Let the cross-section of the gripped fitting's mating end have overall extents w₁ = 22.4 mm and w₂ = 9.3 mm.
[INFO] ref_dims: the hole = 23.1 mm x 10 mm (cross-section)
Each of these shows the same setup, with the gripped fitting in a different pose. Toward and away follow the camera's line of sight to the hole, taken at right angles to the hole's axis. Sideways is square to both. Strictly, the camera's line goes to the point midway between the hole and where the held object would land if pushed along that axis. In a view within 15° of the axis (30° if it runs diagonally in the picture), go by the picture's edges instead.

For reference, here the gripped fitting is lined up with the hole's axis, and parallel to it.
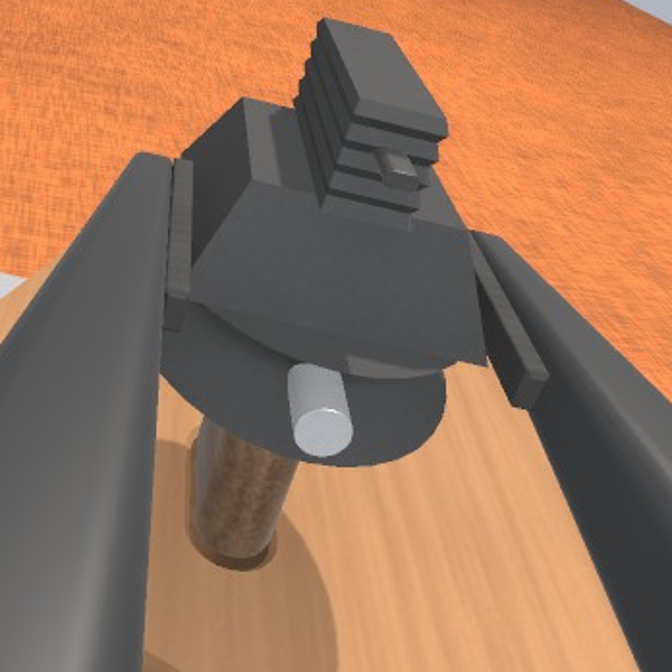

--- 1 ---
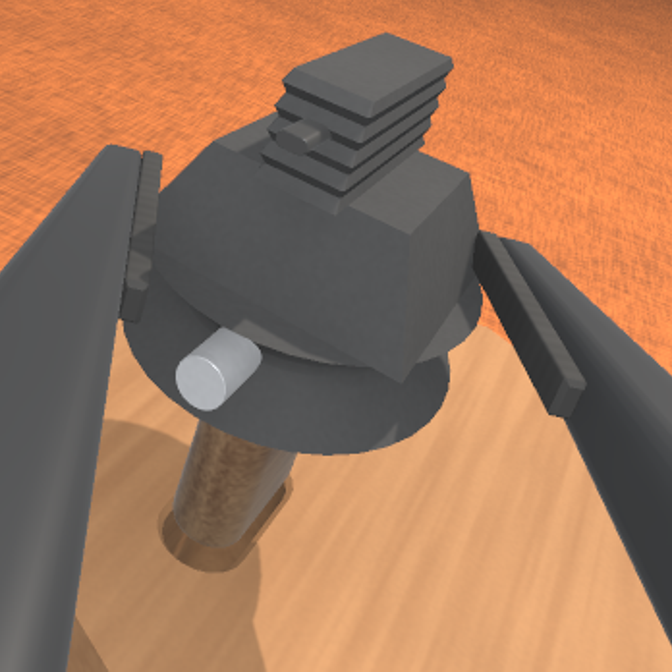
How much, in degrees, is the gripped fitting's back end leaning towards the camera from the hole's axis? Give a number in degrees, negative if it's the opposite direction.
0
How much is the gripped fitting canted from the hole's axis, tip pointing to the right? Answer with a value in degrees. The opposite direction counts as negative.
0
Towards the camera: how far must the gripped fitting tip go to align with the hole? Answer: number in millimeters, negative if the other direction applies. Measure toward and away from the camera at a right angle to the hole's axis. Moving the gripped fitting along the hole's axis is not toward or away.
0
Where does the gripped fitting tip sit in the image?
(233, 489)
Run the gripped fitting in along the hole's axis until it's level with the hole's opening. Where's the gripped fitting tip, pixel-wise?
(228, 503)

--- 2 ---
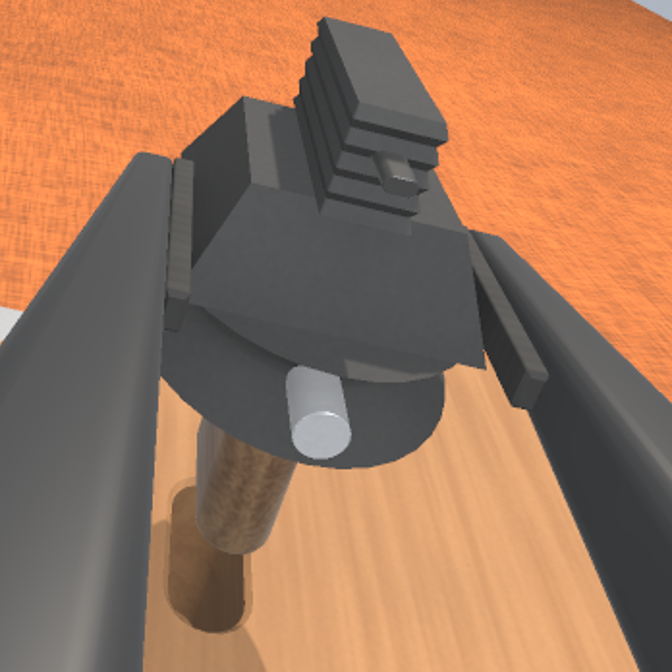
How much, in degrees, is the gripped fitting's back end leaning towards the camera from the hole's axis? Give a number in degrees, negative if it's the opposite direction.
0
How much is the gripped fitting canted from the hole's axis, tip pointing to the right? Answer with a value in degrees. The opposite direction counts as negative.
0
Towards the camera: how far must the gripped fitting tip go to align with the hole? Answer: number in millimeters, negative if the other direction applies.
0
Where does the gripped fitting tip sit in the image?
(229, 484)
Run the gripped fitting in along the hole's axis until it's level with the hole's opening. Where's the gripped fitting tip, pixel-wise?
(208, 546)

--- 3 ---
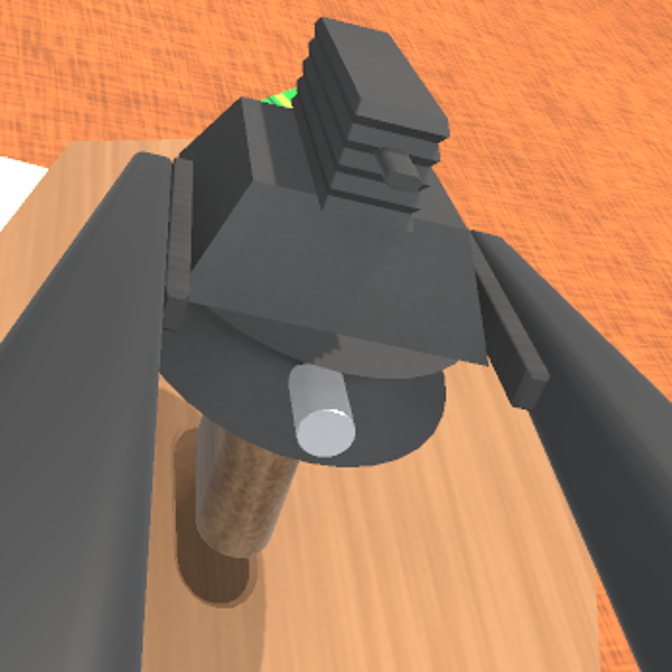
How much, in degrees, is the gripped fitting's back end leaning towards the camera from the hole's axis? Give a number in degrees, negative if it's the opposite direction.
-9
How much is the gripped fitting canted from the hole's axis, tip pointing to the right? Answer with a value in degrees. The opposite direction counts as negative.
18
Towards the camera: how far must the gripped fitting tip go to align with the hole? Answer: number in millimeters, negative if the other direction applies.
0
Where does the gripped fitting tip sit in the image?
(229, 488)
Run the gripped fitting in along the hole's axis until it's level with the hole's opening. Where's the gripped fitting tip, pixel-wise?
(212, 506)

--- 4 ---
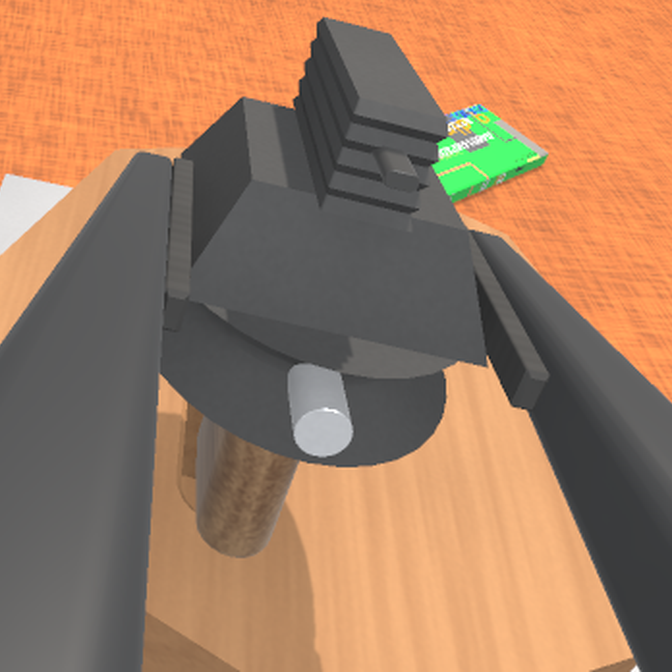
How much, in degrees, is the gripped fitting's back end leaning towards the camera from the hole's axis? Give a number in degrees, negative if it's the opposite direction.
-12
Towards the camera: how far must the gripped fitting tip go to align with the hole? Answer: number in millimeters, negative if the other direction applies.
-9
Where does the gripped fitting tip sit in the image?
(229, 488)
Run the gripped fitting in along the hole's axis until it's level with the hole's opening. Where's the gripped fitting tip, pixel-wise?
(223, 504)
